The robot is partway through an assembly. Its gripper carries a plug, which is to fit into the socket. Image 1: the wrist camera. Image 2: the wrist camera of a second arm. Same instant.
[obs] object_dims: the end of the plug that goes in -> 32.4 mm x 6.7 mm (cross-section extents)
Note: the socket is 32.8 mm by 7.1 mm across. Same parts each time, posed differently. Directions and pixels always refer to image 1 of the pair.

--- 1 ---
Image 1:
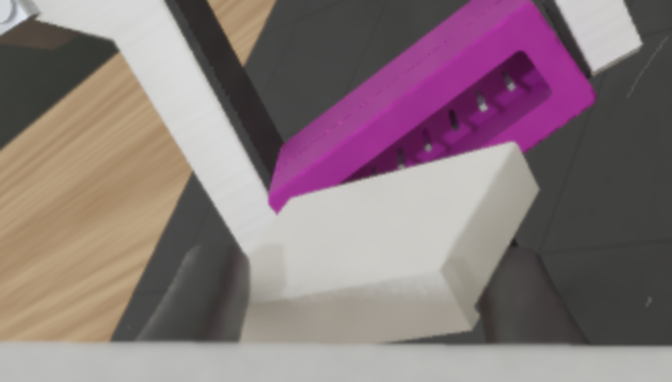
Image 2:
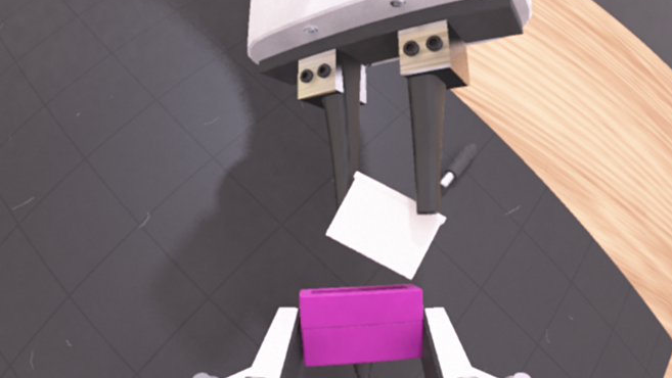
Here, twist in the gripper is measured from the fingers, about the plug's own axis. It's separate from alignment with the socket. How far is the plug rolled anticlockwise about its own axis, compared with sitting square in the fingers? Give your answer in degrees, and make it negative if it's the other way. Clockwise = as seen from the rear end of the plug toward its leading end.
31
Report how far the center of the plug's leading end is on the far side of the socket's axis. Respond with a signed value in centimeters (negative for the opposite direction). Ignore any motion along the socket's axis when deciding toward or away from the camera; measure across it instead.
0.16
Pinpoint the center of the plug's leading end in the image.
(407, 194)
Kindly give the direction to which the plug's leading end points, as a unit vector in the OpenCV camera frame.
[0.41, -0.62, 0.67]
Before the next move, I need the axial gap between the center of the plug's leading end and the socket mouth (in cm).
1.11 cm

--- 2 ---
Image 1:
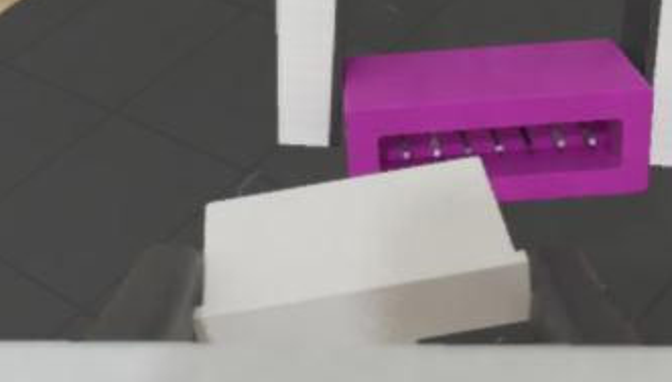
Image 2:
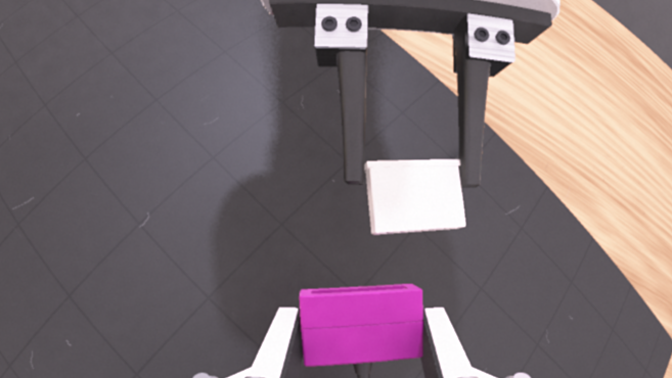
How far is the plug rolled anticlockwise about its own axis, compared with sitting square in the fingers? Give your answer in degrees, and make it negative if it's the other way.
9
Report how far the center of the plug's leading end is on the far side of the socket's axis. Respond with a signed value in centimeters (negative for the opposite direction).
-0.65
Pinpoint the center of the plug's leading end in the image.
(346, 203)
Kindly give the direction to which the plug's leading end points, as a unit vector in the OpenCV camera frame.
[-0.10, -0.57, 0.81]
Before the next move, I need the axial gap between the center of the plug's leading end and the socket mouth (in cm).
1.95 cm

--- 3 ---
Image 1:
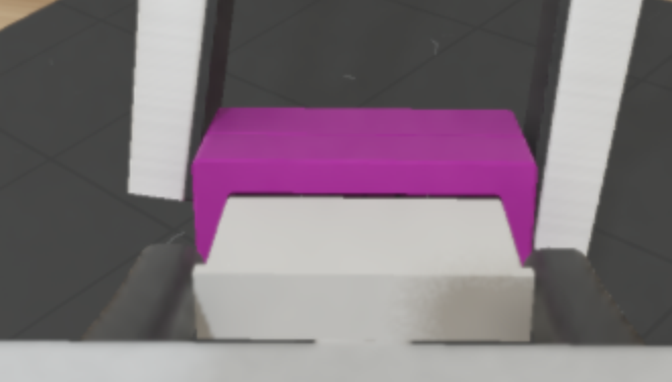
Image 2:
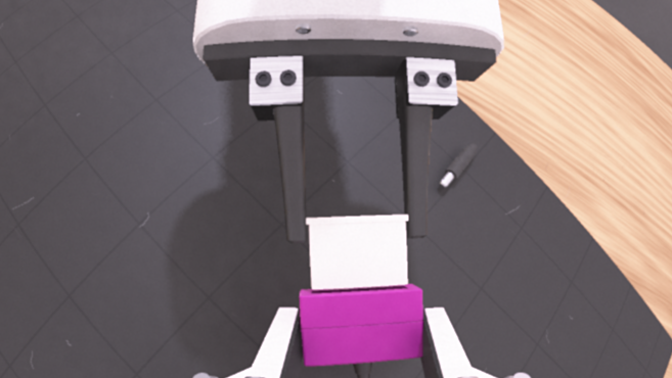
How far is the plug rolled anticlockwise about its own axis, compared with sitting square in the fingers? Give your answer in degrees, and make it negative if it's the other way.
0
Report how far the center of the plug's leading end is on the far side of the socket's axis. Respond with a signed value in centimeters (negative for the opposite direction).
0.00
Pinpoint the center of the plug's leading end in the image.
(364, 224)
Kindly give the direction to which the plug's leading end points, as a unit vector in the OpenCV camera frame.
[0.00, -0.42, 0.91]
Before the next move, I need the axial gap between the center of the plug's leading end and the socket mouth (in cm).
0.12 cm

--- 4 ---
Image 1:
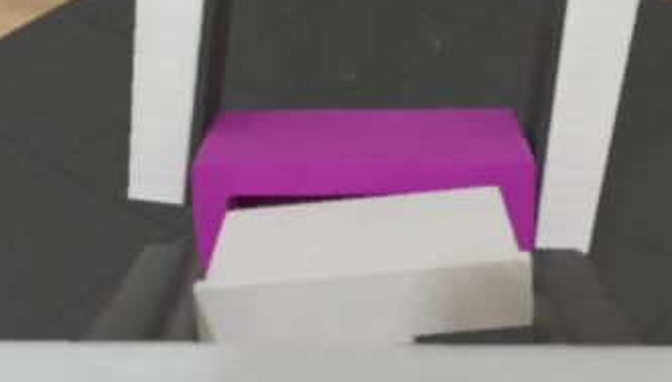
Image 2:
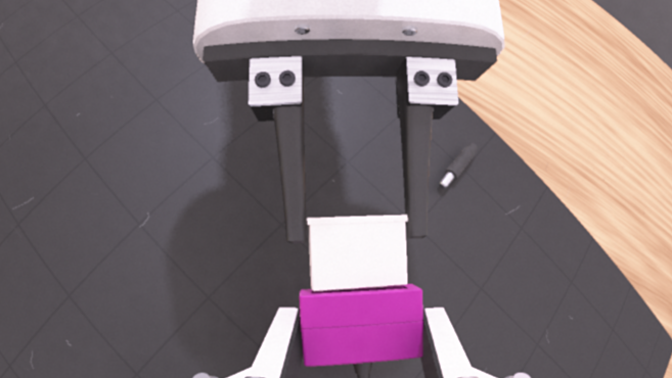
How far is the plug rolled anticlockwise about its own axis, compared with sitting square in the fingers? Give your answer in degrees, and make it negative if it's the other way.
6
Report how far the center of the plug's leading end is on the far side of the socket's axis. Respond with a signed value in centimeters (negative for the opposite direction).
-0.01
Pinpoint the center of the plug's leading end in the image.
(364, 224)
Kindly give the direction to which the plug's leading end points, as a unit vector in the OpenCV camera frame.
[0.00, -0.42, 0.91]
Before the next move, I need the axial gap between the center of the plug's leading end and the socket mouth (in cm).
0.11 cm

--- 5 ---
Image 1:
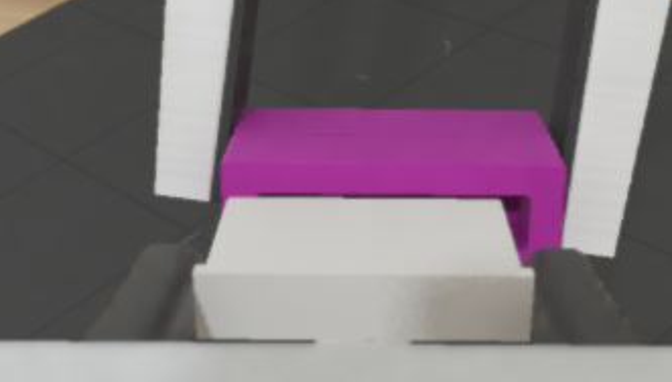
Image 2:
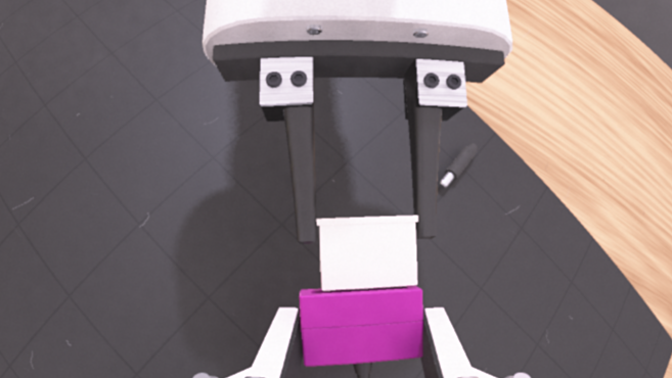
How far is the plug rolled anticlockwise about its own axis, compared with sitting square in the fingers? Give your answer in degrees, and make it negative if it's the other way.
0
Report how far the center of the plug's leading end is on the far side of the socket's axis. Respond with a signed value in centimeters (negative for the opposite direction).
-0.01
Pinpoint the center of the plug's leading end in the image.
(364, 224)
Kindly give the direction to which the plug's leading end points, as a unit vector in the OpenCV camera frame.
[0.00, -0.42, 0.91]
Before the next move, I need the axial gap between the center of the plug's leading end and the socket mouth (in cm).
0.08 cm
